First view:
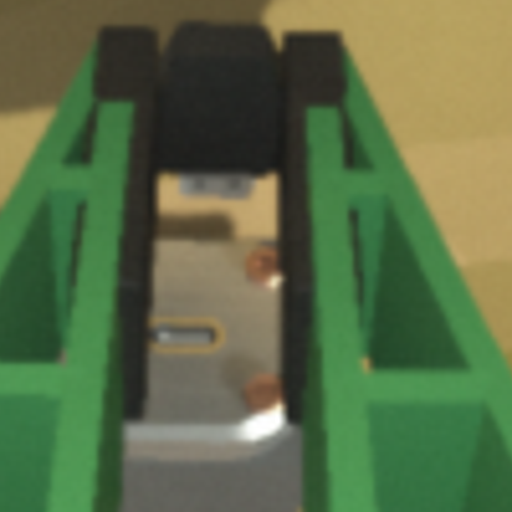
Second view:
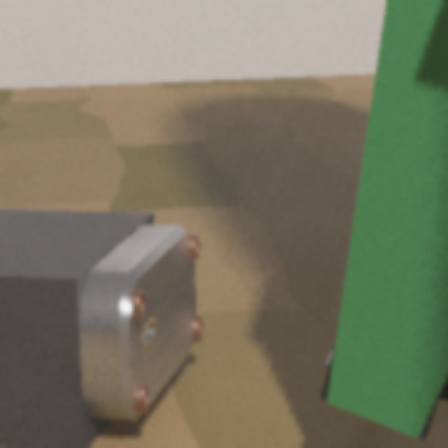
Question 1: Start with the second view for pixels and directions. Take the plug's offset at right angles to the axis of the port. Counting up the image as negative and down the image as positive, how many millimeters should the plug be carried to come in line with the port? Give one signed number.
-3.5 mm

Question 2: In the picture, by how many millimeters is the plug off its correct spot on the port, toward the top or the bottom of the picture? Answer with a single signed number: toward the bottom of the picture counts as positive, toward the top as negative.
+3.5 mm

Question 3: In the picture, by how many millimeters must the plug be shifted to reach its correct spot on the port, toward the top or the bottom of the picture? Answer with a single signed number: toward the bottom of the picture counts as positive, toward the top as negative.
-3.5 mm

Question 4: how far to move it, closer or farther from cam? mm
farther, 3.0 mm
